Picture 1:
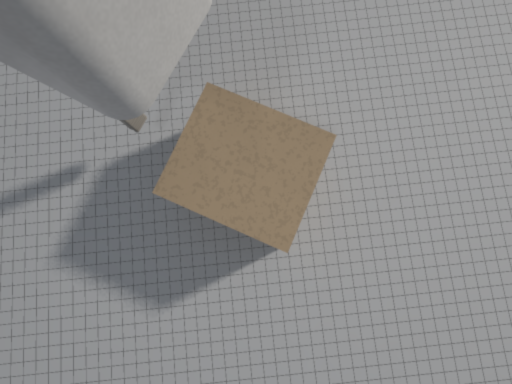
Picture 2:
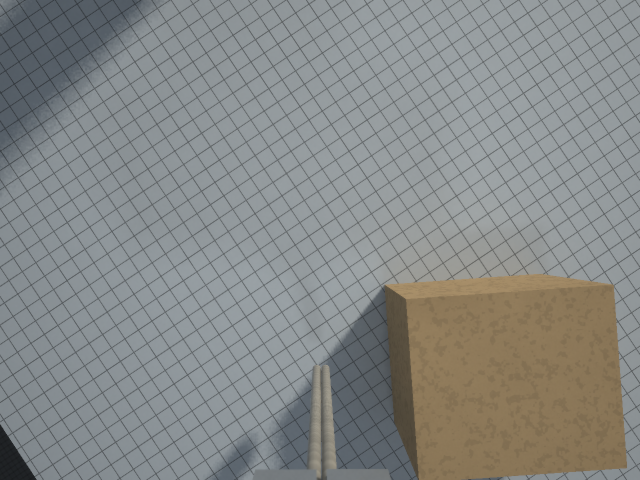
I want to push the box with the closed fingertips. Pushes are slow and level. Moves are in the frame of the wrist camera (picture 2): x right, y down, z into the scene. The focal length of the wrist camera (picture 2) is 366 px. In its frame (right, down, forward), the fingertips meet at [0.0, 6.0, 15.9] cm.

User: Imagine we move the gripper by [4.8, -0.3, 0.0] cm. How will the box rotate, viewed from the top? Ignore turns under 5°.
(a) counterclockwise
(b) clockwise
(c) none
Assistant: c

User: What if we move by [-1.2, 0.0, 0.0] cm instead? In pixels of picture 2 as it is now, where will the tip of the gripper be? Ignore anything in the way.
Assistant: [294, 377]
